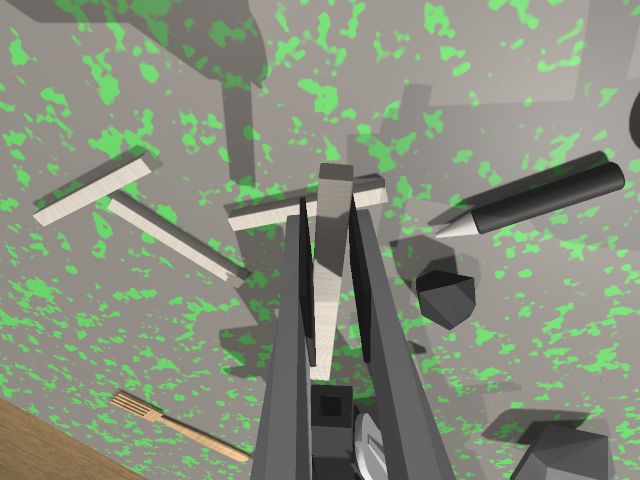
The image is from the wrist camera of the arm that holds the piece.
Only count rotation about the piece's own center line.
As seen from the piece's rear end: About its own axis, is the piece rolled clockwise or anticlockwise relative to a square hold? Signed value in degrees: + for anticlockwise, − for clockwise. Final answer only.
-5
